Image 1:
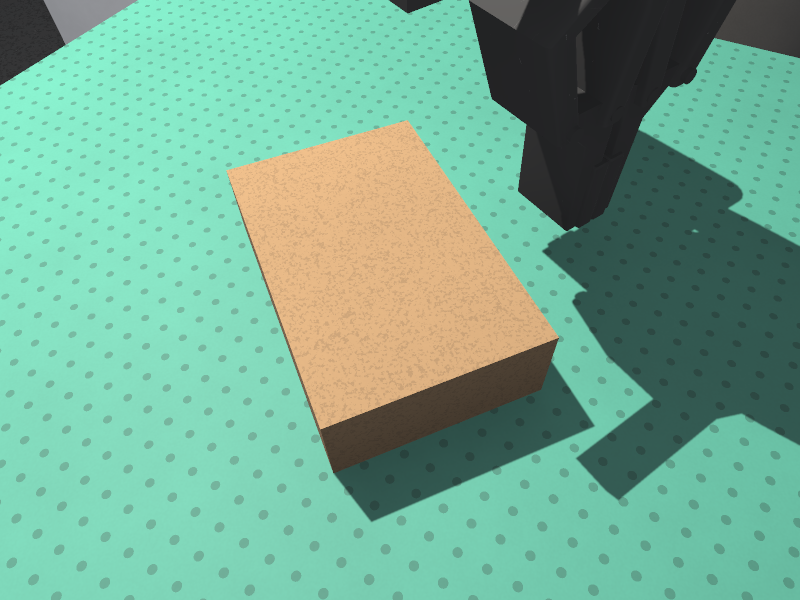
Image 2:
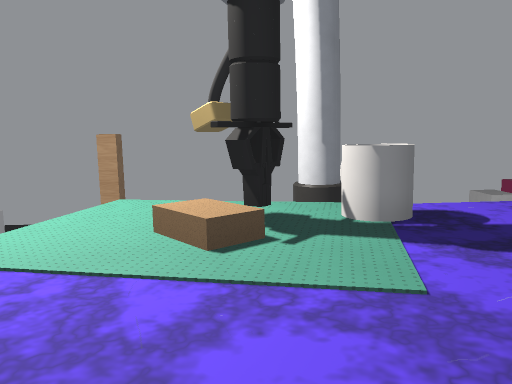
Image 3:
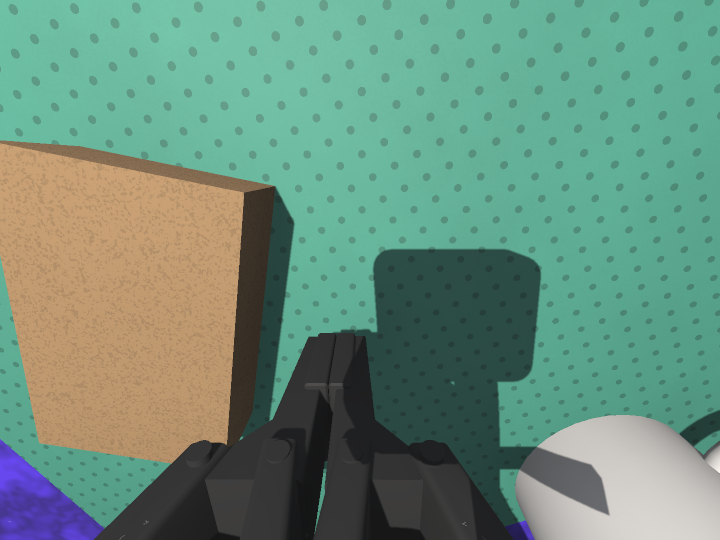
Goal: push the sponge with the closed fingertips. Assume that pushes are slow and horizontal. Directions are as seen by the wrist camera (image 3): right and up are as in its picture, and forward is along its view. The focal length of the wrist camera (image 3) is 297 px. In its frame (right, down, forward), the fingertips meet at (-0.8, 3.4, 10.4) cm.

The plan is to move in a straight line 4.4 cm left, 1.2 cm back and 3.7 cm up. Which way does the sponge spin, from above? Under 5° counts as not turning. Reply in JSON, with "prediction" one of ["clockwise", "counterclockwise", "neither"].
{"prediction": "counterclockwise"}

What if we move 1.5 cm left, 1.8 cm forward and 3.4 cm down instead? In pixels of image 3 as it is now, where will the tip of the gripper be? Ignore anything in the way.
(304, 434)

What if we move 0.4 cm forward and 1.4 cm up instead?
(339, 325)
